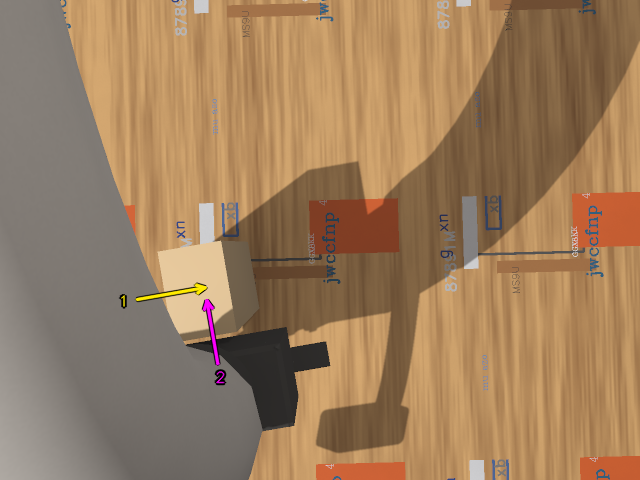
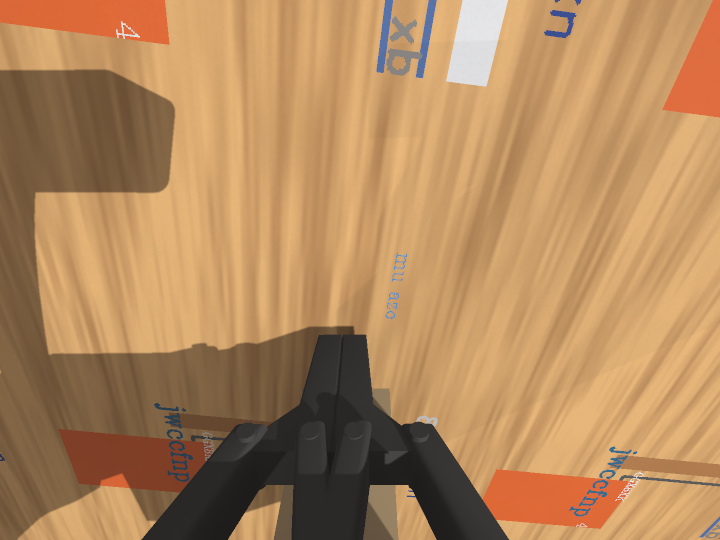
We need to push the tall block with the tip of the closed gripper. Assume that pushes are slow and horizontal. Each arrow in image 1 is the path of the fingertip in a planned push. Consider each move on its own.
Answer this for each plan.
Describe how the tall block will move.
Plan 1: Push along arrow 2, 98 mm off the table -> It starts to tip over.
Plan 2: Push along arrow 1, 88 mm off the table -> It starts to tip over.
